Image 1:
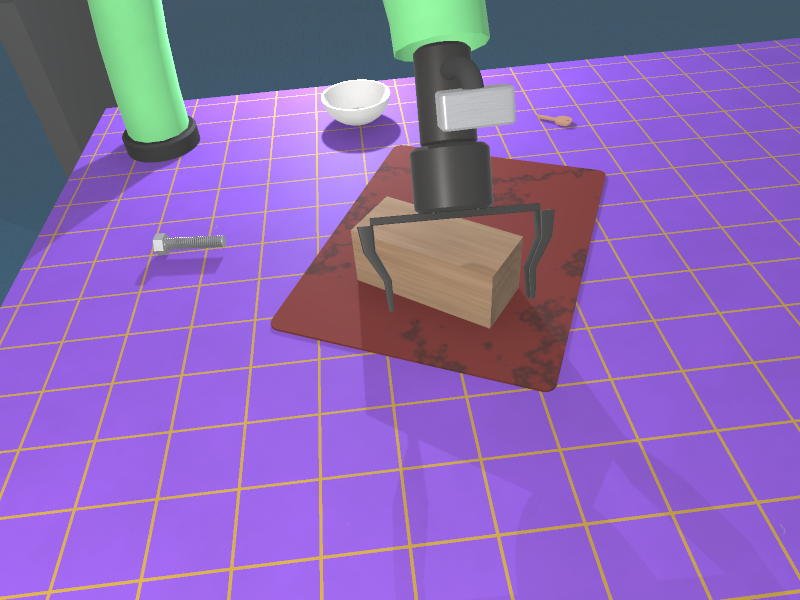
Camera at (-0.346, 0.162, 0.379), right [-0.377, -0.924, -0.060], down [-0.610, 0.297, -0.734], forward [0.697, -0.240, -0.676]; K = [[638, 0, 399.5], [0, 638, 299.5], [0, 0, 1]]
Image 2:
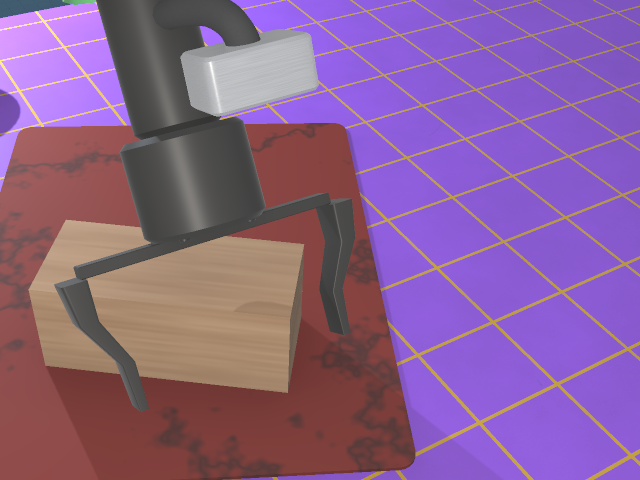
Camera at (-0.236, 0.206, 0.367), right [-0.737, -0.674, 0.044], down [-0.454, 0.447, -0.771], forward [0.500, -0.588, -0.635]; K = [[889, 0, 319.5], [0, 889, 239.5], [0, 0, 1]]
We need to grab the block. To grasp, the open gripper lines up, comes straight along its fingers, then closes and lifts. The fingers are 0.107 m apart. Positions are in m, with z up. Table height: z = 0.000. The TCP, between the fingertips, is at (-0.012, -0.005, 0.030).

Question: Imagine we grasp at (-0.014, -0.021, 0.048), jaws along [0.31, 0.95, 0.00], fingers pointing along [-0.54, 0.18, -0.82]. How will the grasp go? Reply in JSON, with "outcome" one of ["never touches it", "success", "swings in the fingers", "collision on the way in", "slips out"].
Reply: {"outcome": "slips out"}
